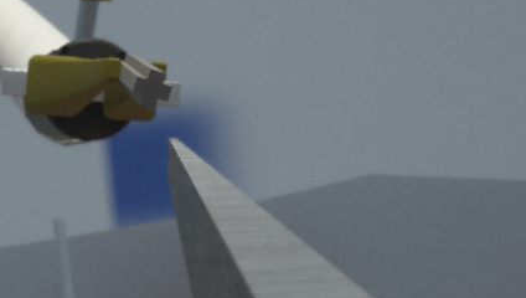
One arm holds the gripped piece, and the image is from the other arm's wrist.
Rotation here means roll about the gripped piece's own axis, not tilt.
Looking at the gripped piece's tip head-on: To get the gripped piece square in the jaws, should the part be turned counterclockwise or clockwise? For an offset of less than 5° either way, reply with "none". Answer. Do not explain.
Counterclockwise
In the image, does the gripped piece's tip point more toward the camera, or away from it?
Toward
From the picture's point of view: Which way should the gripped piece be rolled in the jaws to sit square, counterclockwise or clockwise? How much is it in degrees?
11° counterclockwise
